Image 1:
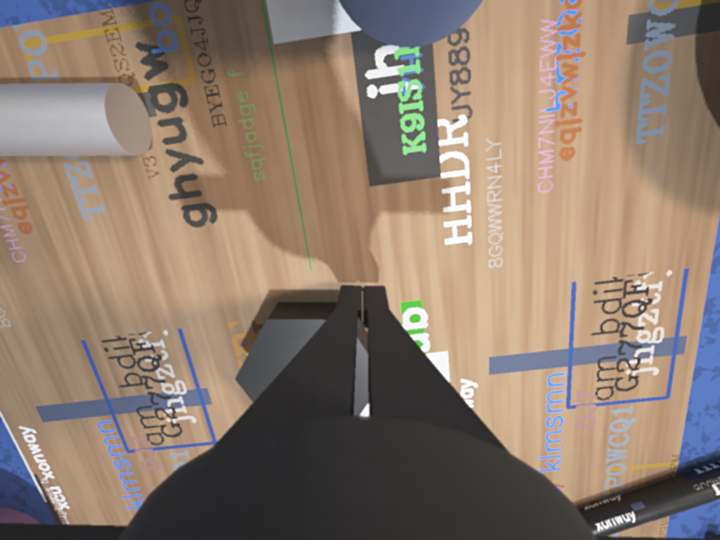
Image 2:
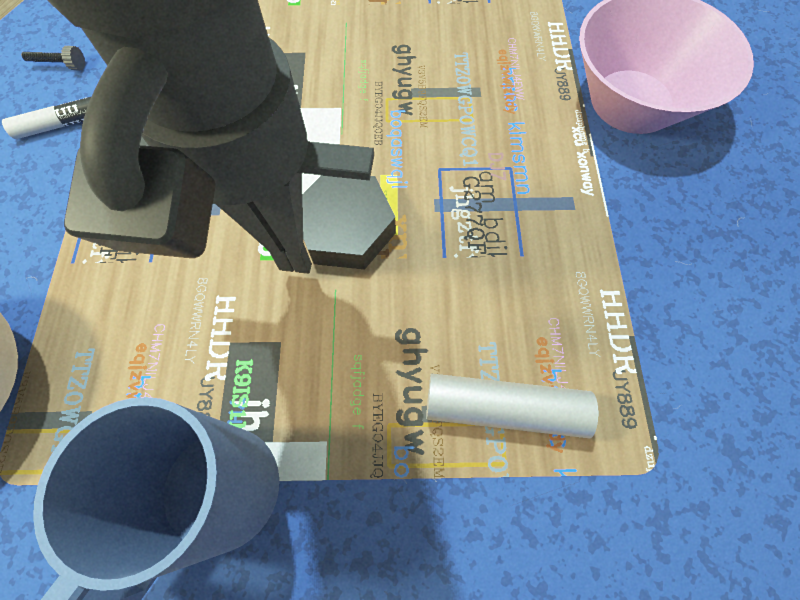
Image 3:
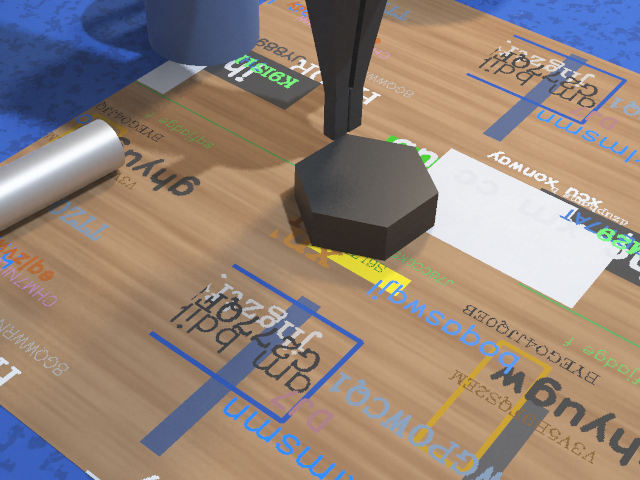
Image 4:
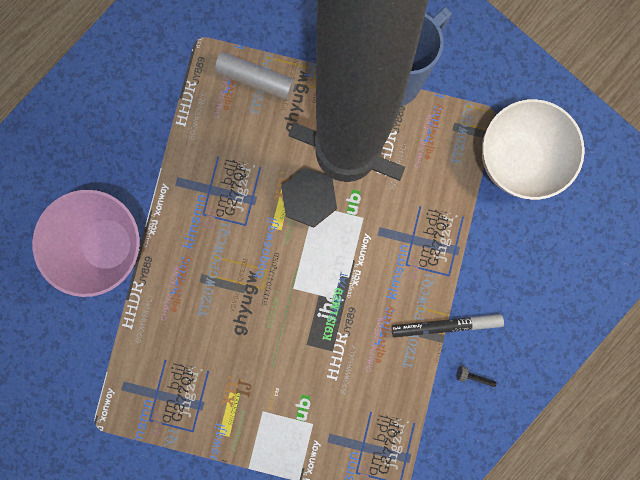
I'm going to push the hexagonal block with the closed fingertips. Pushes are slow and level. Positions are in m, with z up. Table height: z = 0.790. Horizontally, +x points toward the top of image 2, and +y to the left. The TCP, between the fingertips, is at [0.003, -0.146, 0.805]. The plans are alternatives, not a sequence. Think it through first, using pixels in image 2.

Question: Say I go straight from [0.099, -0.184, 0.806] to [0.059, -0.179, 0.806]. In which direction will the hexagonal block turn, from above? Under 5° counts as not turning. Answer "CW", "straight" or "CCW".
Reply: Center of mass: [344, 220]
Path: [355, 155] to [347, 198]
The line of the push goes through the center of mass.
That leaves almost no lever to turn it.
Answer: straight

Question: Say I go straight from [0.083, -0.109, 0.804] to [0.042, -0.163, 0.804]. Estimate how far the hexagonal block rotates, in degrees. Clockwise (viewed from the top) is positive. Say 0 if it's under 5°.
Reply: Center of mass: [344, 220]
Path: [256, 173] to [324, 219]
Looking along the push, its line passes 0.010 m right of the center of mass.
Pushing on the right turns it counterclockwise.
Answer: -15
